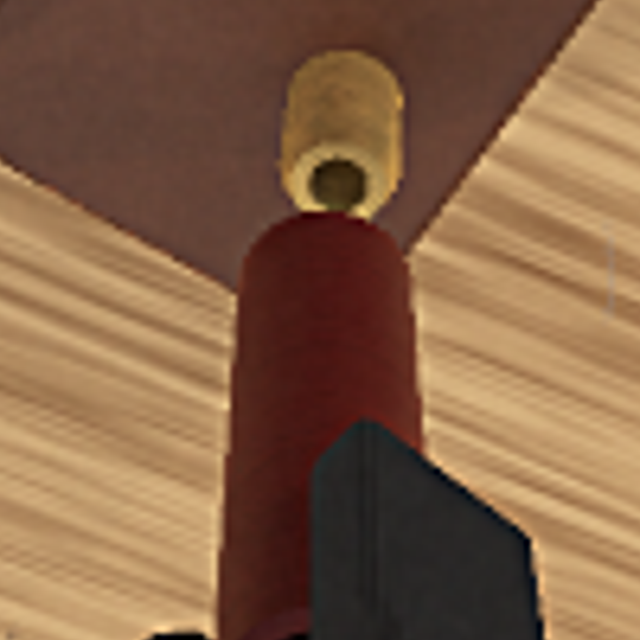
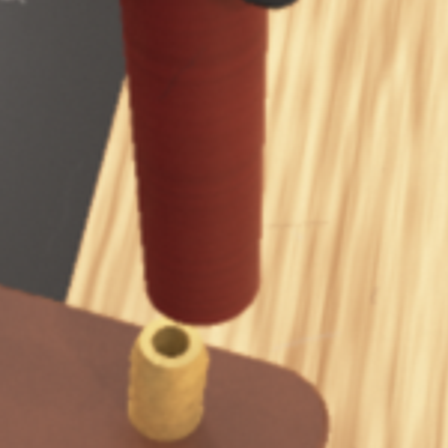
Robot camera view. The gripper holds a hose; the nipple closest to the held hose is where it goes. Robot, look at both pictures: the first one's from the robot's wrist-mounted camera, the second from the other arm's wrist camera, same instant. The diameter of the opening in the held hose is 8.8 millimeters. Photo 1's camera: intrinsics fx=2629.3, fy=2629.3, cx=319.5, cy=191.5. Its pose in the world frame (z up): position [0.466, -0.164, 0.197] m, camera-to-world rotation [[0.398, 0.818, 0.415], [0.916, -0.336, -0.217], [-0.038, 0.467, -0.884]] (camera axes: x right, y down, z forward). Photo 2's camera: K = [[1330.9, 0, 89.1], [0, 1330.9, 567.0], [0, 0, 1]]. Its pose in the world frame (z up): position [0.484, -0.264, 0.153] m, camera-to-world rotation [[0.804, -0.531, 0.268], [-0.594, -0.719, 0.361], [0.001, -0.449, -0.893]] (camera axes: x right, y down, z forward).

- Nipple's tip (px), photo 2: (170, 341)
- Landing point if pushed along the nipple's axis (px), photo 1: (330, 217)
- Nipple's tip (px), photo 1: (338, 185)
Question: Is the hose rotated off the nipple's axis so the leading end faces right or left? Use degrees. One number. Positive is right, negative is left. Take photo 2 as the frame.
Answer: 5.5
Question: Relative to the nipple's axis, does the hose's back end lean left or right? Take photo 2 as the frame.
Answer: Left
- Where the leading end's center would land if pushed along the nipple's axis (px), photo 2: (195, 341)
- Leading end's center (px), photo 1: (324, 288)
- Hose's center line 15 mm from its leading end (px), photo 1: (325, 392)
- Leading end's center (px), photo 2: (202, 282)
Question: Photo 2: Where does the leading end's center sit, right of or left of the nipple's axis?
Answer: Right
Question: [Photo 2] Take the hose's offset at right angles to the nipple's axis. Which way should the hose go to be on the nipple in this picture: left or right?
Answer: left
